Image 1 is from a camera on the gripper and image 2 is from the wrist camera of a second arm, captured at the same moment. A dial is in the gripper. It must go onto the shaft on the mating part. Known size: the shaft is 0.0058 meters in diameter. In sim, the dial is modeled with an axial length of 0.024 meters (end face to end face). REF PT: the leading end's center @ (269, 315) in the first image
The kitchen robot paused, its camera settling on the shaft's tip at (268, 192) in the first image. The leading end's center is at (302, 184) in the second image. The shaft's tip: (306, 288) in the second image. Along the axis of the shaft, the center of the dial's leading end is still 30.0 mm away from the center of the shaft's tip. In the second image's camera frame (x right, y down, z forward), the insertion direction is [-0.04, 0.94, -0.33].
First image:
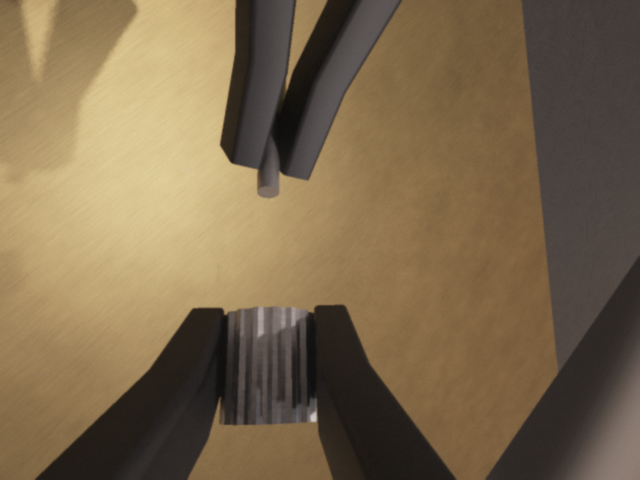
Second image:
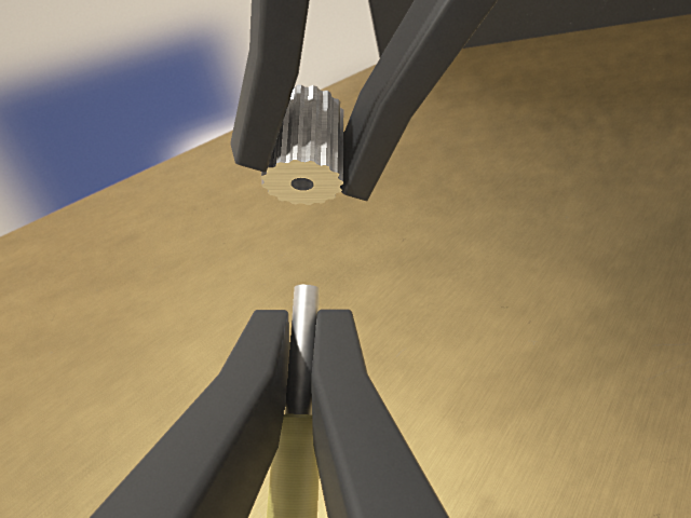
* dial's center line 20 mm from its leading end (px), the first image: (268, 404)
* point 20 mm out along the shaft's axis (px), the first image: (267, 265)
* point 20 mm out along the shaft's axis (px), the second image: (312, 208)
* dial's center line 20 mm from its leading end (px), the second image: (305, 123)
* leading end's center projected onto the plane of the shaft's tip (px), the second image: (294, 295)
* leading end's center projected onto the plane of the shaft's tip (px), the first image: (270, 207)
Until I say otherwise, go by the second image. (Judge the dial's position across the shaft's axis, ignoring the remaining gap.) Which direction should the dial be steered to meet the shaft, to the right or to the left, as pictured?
It should be steered to the right.
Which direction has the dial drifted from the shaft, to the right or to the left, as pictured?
It has drifted to the left.
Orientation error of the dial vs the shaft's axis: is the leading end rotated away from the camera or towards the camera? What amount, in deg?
towards, 5°
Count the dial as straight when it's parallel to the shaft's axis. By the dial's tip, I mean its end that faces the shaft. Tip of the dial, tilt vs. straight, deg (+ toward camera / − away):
5°
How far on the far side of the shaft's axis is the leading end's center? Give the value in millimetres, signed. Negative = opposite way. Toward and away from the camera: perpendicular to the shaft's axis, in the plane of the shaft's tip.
7.0
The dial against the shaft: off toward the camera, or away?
away
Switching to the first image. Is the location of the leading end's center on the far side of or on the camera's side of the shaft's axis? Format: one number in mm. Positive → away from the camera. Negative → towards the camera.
7.5
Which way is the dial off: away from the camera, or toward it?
away
